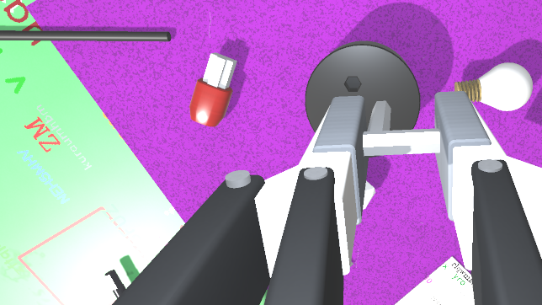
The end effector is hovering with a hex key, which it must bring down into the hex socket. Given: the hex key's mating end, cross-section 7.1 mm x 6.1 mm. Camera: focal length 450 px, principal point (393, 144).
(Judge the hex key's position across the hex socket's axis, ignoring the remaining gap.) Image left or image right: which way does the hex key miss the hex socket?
Image right
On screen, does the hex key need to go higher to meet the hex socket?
Yes
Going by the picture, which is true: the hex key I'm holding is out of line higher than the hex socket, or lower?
lower
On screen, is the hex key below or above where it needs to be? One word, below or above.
below
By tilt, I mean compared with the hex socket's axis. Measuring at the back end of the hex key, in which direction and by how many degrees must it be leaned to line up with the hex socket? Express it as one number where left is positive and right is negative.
-2.4°
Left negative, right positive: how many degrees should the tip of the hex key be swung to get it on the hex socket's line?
-2.4°
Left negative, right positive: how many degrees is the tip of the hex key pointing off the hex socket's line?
2.4°
